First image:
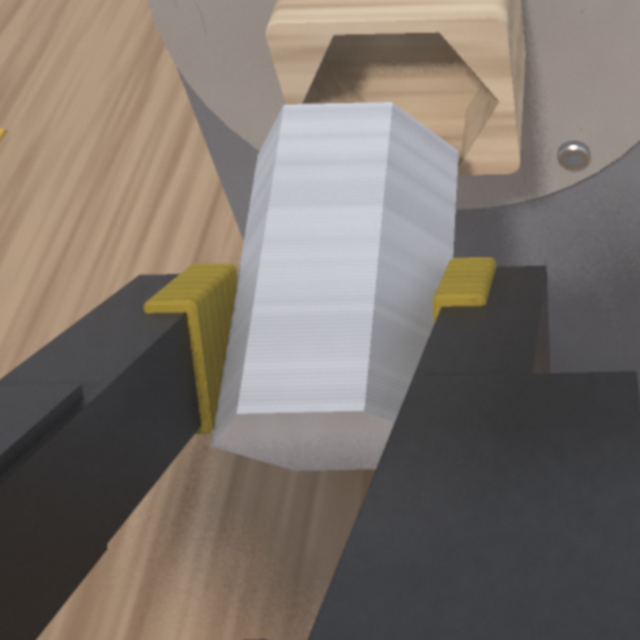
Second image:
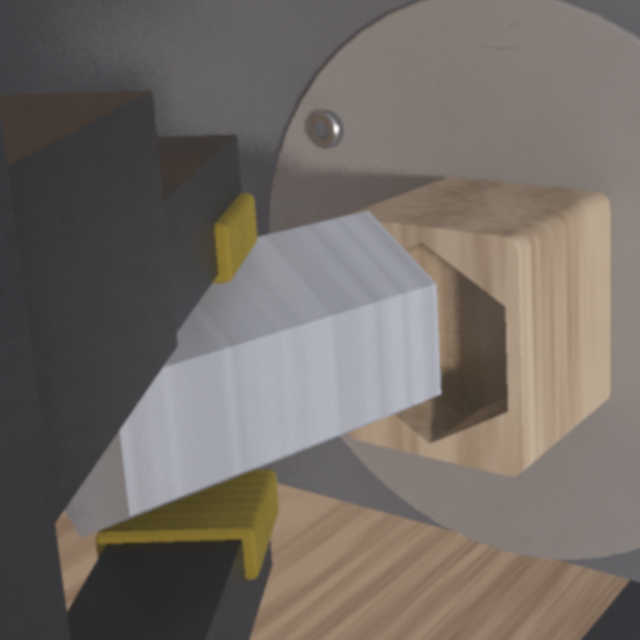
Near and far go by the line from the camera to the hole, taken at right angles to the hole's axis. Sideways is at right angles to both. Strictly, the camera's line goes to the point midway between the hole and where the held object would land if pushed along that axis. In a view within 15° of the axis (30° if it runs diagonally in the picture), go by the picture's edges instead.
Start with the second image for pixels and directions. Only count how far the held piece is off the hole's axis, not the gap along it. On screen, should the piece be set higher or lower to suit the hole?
lower
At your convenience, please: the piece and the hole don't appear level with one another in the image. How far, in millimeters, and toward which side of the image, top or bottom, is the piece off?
Toward the top, 6.8 mm
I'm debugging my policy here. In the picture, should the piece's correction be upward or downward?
Downward
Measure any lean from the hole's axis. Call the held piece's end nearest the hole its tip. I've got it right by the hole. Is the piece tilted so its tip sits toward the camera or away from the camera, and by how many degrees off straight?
Tip toward the camera, 13°
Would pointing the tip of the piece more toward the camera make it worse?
Yes
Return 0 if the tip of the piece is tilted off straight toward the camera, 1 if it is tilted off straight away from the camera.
0
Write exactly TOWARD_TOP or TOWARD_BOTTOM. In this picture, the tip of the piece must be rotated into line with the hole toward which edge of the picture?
TOWARD_TOP
